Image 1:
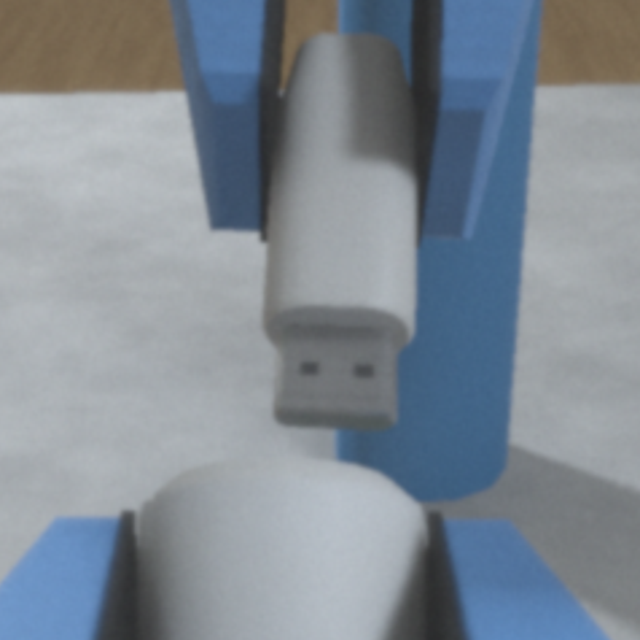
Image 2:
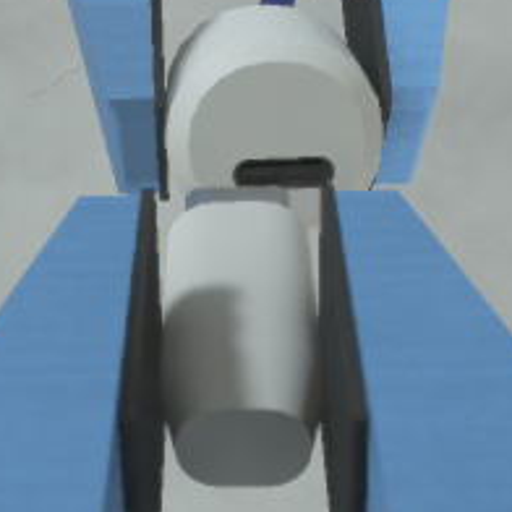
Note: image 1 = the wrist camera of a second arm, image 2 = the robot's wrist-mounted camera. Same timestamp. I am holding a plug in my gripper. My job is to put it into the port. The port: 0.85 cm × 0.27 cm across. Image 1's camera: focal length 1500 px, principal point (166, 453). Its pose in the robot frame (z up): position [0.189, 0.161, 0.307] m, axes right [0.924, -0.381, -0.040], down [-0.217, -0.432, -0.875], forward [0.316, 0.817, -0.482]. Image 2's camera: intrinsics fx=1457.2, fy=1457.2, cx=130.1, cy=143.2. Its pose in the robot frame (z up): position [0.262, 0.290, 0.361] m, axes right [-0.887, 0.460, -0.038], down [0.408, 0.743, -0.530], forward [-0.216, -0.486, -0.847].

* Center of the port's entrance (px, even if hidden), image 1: (271, 504)
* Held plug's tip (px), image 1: (334, 421)
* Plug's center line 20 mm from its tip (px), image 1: (343, 185)
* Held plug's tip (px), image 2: (237, 199)
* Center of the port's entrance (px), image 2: (283, 173)
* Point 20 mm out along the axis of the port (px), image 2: (307, 256)
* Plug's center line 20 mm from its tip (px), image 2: (240, 337)
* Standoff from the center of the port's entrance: 5.9 mm
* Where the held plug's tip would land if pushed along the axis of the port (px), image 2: (233, 177)
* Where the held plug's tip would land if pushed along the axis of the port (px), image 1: (334, 505)
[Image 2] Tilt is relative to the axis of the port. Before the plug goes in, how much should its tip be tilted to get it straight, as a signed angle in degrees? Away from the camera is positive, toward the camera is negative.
+9.0°
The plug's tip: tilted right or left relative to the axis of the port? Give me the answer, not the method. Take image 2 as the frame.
Right
